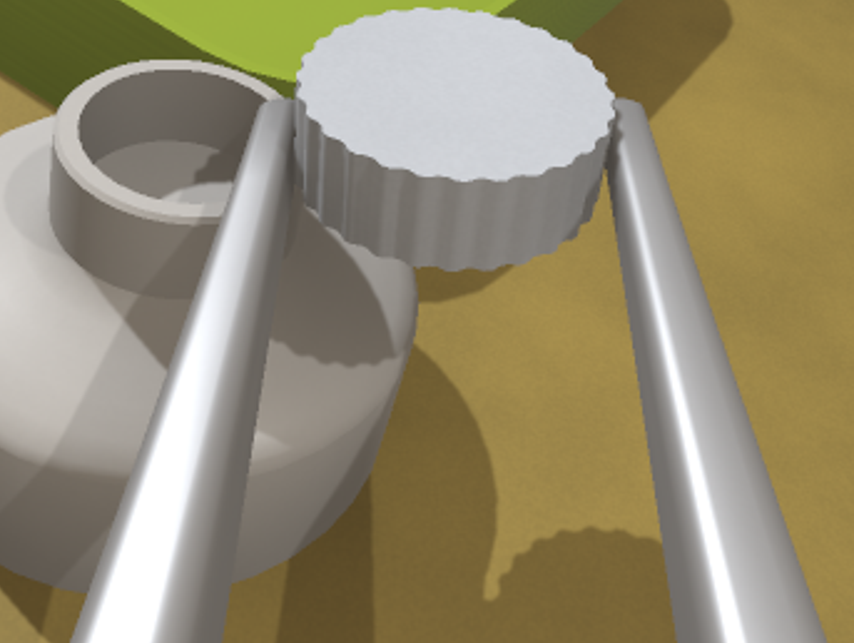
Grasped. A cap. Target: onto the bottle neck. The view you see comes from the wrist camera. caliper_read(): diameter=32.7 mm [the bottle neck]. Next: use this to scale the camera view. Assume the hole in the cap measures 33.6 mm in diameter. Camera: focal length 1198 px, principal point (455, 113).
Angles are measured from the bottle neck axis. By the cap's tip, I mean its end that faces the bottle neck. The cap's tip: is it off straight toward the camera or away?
Toward, by 3°.

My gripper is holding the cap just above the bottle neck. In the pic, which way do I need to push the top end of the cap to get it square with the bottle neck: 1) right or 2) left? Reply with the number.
1

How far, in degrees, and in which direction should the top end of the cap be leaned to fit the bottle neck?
8° to the right

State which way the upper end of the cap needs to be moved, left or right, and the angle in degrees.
Right, 8 degrees

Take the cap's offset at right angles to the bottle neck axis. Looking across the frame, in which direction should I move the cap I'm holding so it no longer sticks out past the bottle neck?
To the left.

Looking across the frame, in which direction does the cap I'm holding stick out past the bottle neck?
To the right.

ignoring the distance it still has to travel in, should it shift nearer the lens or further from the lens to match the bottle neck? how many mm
further from the lens, 4.0 mm

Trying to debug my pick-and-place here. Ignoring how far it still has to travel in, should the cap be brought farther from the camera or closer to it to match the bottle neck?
Farther
